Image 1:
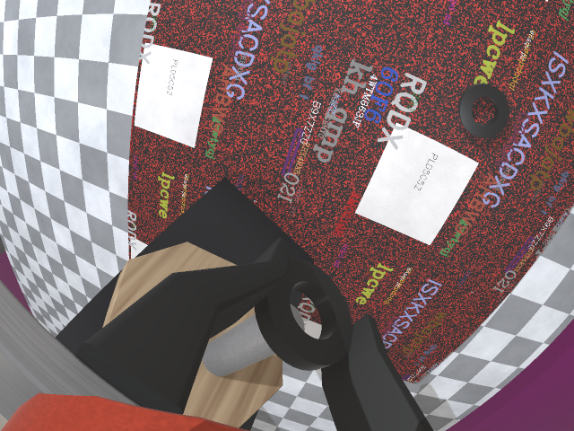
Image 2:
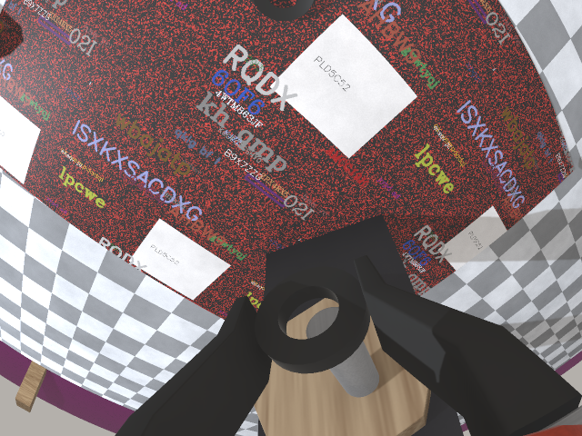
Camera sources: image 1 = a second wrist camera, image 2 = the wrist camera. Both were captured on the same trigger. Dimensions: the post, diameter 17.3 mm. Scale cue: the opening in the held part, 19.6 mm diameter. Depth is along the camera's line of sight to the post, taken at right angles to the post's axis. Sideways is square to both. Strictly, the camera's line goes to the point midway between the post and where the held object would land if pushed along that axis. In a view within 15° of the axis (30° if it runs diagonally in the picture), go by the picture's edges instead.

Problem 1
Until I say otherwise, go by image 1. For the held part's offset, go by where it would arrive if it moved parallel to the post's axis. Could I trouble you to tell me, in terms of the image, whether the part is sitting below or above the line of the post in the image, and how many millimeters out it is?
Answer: Below, 0.8 mm
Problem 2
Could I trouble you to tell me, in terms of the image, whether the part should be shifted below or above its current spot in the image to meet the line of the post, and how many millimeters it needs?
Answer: Above, 0.8 mm
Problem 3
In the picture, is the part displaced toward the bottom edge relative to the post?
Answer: Yes
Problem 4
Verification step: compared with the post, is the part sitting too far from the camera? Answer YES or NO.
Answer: NO
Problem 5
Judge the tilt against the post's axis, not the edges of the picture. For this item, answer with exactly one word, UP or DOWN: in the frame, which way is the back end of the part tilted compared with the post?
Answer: DOWN
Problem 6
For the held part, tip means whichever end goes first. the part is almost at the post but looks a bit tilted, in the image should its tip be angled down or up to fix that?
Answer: its tip should be angled down.
